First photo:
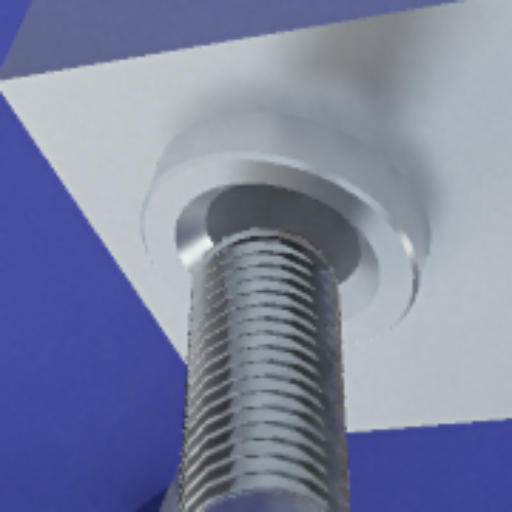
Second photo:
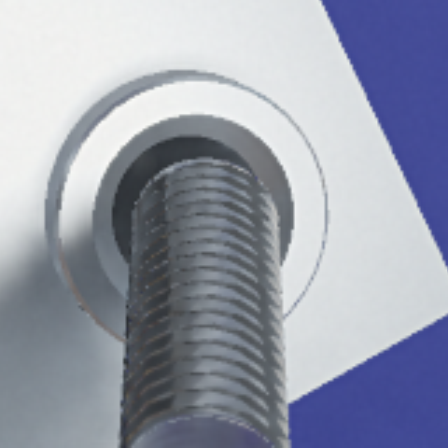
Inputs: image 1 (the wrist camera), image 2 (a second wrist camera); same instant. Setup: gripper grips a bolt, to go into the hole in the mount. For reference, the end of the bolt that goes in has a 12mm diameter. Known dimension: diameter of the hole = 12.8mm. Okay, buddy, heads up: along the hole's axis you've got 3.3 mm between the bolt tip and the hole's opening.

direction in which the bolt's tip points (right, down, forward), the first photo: [0.04, -0.31, 0.95]
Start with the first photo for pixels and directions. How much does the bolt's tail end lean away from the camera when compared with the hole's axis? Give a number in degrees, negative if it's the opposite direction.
-23
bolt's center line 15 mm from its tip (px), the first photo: [264, 396]
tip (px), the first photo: [265, 290]
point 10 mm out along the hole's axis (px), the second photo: [224, 239]
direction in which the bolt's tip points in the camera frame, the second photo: [0.04, -0.31, 0.95]
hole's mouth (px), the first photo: [276, 256]
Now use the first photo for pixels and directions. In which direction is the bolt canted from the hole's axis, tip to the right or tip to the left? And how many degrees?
9 degrees left
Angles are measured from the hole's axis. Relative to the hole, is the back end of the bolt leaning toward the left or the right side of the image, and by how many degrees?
Toward the right side, 9 degrees
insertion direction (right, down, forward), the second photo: [-0.20, 0.05, 0.98]
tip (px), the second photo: [205, 220]
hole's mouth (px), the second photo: [194, 218]
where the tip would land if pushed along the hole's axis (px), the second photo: [195, 214]
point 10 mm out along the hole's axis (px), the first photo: [245, 355]
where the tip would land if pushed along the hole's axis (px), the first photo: [275, 259]
